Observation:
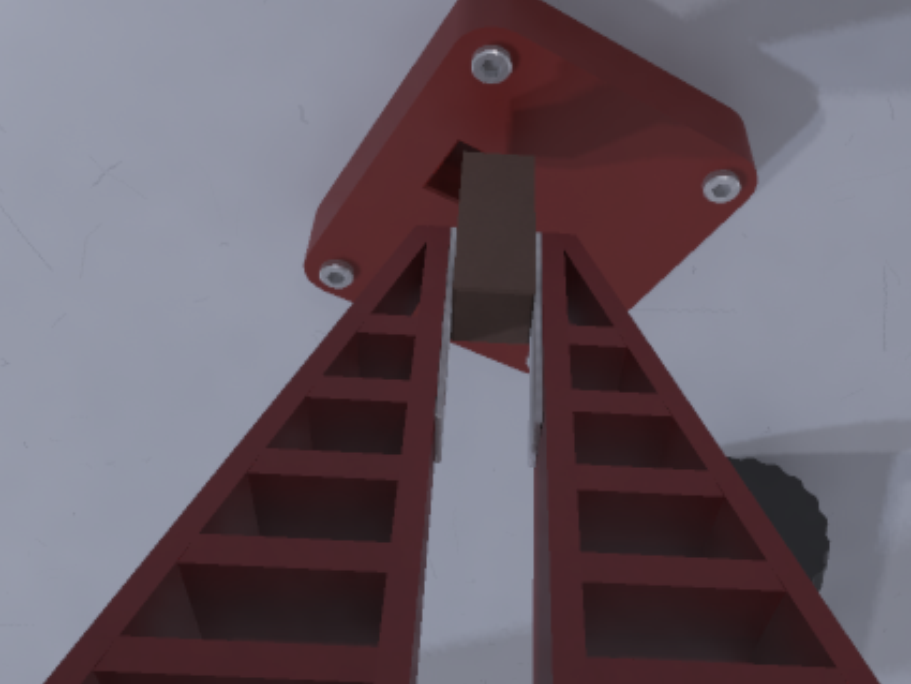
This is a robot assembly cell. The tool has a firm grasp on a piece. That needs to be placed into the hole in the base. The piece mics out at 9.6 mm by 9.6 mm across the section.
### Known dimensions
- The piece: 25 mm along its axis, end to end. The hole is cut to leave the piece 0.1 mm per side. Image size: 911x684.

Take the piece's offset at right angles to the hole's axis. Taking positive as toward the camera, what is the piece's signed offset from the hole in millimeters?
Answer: +6.0 mm
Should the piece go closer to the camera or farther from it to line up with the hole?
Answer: Farther
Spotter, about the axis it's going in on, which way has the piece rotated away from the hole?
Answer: Counterclockwise
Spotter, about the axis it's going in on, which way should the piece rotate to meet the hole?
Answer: Clockwise
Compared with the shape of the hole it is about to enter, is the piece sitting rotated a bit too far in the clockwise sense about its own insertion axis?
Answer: No
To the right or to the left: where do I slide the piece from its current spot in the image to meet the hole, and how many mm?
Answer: To the left, 3.6 mm
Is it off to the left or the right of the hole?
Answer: right
